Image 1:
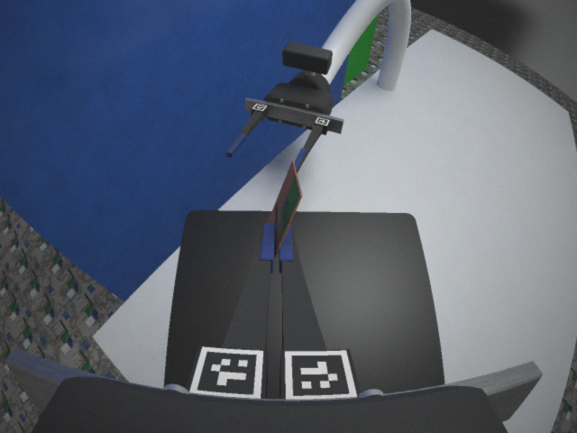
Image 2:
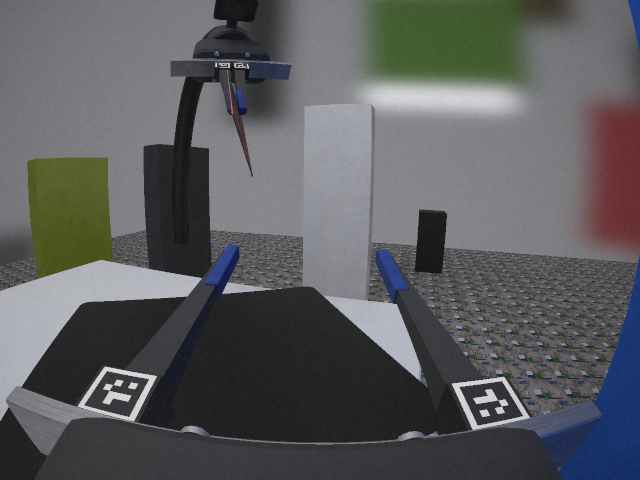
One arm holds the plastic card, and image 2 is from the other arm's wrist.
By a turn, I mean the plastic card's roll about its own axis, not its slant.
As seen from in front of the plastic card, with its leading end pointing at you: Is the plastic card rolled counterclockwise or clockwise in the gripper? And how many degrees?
counterclockwise, 20°
